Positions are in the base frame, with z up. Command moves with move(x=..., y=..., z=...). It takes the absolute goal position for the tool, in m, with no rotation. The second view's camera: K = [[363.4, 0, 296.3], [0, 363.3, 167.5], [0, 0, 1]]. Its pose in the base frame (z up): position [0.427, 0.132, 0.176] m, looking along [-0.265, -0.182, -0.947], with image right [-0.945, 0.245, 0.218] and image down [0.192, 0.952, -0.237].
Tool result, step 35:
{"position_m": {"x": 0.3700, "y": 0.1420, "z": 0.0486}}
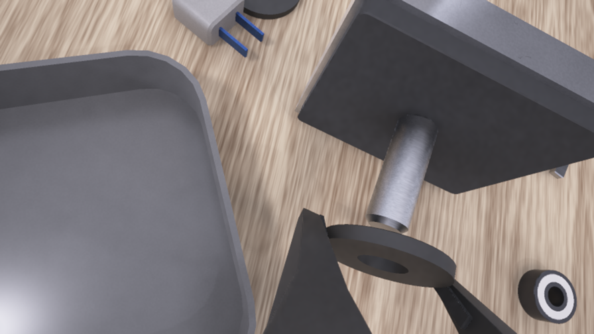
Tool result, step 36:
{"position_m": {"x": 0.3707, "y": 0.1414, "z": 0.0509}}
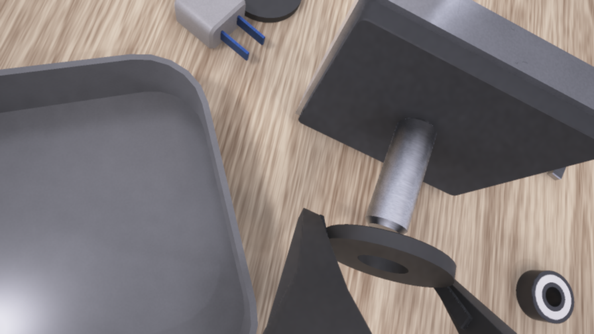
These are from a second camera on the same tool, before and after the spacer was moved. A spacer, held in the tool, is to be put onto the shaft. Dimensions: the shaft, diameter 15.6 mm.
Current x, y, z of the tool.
{"x": 0.3707, "y": 0.1414, "z": 0.0509}
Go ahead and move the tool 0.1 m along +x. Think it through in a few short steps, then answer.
Now at {"x": 0.3707, "y": 0.1414, "z": 0.0509}
Move by {"x": 0.1000, "y": 0.0000, "z": 0.0000}
x: 0.3707 + 0.1000 = 0.4707
y: 0.1414 + 0.0000 = 0.1414
z: 0.0509 + 0.0000 = 0.0509
=> move(x=0.4707, y=0.1414, z=0.0509)
